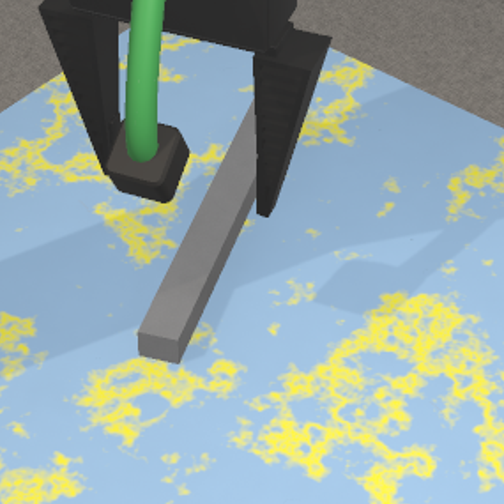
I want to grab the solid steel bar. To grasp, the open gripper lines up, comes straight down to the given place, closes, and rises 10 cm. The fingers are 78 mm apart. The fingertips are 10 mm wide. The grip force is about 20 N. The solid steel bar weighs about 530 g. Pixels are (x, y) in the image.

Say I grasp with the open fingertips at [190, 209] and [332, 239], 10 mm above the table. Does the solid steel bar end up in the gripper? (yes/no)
yes
